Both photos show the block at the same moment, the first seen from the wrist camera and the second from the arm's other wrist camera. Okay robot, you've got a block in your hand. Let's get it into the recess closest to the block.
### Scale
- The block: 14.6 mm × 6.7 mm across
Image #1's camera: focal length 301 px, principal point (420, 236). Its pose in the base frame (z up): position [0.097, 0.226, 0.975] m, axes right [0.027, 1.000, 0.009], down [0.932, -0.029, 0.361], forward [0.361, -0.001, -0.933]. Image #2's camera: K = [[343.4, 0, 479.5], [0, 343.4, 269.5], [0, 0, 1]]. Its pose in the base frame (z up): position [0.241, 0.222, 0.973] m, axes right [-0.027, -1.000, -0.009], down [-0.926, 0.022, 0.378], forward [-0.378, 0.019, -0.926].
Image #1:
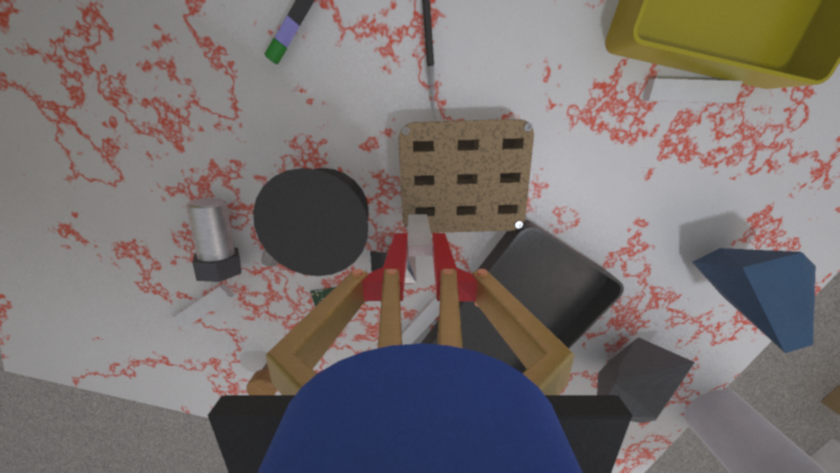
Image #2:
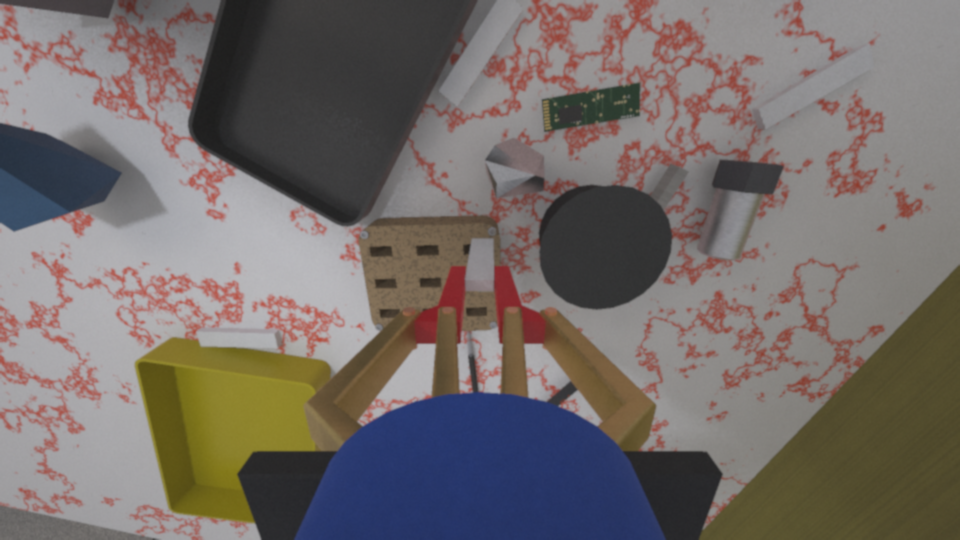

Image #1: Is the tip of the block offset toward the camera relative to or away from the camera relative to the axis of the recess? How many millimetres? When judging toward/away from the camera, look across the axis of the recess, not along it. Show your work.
Image #1: tip at (417, 218), recess at (424, 211)
Image #2: tip at (482, 243), recess at (474, 249)
Let g be the gap along the axis, d the offset away from image #1's camera, and s the offset to the right in image #1
s ≈ -6.0 mm
In image #1 it looks 5.0 mm out along the axis: 0.28 g + 0.96 d + 0.04 s = 5.0
In image #2 it looks -4.7 mm out along the axis: 0.32 g - 0.94 d + 0.12 s = -4.7
Solving: g = 1.9 mm, d = 4.9 mm
Final answer: Away, 4.9 mm

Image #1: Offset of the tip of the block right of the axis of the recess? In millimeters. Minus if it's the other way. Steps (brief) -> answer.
Tip at (417, 218), recess at (424, 211)
Gap along the axis ≈ 1.9 mm
Pushed straight in, it lands at (417, 218)
Its miss has a component of 7.6 px left
Scale that way ≈ 1.27 px/mm
Offset = 7.6 / 1.27 = 6.0 mm
Final answer: -6.0

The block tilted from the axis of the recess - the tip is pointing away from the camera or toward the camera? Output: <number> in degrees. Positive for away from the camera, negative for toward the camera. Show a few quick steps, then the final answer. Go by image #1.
If it were straight, the block would be seen about 18° from end-on
It's seen about 16° from end-on
Its tail end leans 18 - 16 = 2° toward the camera, so its tip points away from the camera
Final answer: 2

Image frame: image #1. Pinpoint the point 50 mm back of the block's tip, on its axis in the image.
(419, 241)

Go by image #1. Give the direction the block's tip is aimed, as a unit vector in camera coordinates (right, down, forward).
[-0.03, -0.34, 0.94]

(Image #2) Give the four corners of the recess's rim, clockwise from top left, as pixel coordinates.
(462, 244), (485, 243), (485, 254), (463, 254)

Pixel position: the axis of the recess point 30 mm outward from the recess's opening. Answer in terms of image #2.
(473, 265)

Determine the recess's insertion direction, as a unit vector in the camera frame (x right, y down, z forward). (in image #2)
[0.01, -0.38, 0.93]

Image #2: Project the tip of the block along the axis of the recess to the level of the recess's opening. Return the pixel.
(482, 242)
